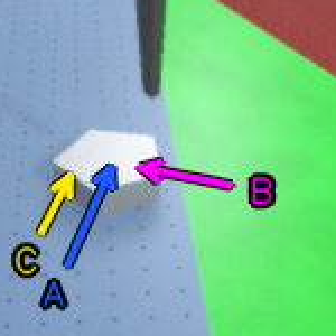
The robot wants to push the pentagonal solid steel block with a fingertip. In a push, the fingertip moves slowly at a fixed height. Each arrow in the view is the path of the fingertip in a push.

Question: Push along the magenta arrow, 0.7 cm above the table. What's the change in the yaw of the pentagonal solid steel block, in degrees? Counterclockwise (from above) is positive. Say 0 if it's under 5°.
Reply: 11
